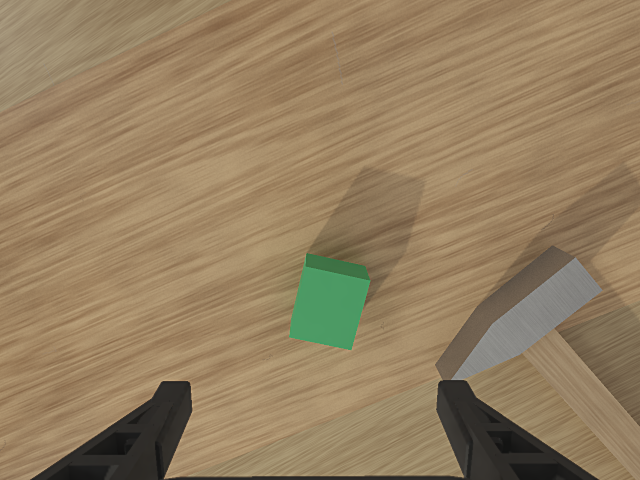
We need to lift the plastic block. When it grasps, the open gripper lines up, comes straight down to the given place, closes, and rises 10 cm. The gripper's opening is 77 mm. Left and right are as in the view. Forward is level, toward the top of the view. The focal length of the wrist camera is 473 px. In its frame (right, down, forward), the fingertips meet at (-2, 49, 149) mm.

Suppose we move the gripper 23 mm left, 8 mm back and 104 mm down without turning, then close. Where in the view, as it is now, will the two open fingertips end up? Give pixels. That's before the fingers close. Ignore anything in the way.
(198, 300) and (343, 300)

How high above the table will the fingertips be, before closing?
9 mm

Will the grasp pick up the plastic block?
No.

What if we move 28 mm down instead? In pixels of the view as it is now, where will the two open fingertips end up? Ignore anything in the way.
(210, 354) and (418, 354)

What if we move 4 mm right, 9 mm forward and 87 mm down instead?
(243, 280) and (401, 280)

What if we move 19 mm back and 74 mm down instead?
(234, 344) and (396, 344)
